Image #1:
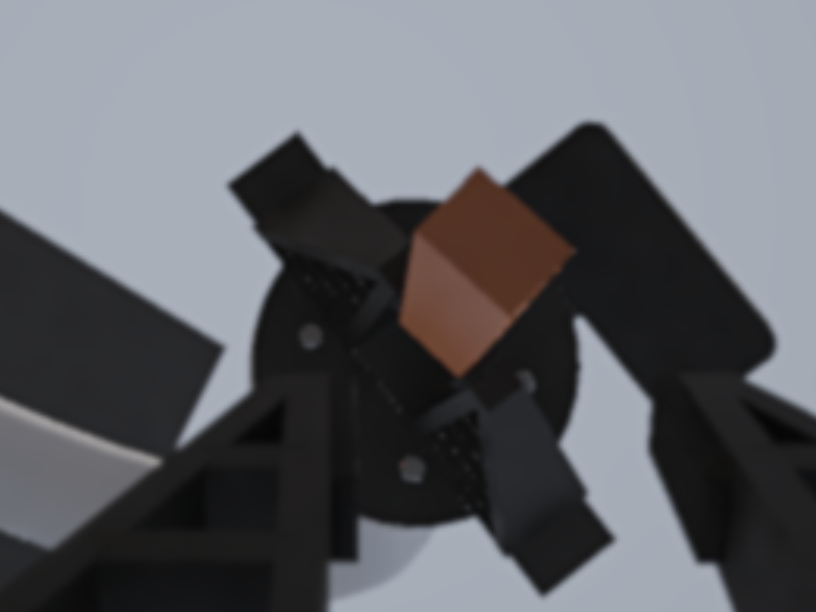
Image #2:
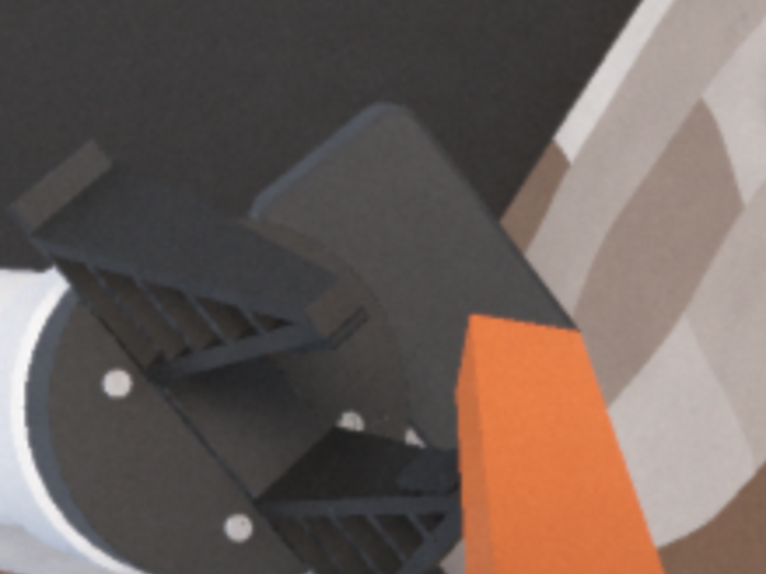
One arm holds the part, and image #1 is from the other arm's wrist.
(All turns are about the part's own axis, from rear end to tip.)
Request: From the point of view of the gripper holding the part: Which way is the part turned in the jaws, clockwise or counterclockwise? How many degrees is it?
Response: clockwise, 9°
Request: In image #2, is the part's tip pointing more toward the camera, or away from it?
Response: away
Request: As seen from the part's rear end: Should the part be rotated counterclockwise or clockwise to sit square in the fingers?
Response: counterclockwise
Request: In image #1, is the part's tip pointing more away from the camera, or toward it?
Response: toward
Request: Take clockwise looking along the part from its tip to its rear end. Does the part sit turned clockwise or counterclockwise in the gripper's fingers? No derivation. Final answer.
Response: counterclockwise
